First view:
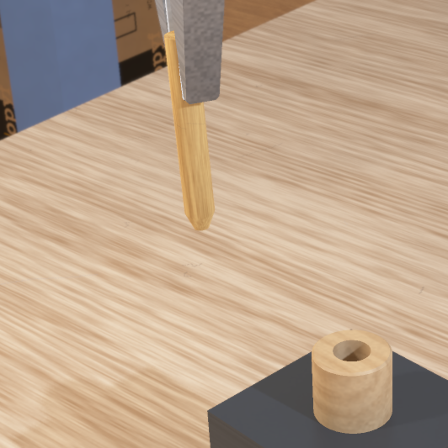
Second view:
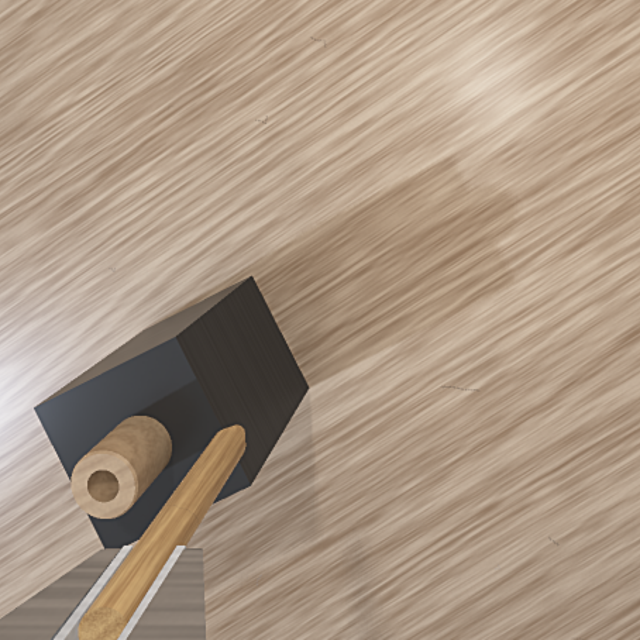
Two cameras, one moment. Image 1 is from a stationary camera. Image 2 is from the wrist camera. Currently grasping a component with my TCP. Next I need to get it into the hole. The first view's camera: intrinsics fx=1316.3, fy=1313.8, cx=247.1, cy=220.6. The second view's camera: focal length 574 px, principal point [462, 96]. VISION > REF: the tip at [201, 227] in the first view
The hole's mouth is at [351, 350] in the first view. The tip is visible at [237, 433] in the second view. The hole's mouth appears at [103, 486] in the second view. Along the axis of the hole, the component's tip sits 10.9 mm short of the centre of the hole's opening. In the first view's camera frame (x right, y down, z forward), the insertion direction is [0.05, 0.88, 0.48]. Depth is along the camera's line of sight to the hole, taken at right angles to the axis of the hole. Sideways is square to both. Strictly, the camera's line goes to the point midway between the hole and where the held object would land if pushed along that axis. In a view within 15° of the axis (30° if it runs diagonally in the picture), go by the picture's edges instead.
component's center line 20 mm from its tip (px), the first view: [190, 126]
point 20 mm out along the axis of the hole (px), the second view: [19, 573]
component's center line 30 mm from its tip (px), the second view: [139, 578]
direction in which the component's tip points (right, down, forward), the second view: [0.00, 0.00, 1.00]
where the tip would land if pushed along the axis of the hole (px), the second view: [261, 398]
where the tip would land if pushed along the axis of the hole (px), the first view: [205, 278]
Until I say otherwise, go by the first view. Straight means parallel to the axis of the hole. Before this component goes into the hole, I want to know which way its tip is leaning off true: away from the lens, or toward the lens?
Toward the lens
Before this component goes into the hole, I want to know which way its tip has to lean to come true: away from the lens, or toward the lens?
Away from the lens
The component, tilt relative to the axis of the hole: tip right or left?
right
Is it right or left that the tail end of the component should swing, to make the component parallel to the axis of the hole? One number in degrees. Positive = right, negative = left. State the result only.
2
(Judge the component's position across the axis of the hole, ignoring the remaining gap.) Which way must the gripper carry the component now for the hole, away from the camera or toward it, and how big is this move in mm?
Toward the camera, 26.3 mm.
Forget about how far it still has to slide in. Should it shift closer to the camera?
Yes
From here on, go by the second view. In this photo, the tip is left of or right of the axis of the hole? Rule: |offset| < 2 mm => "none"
right
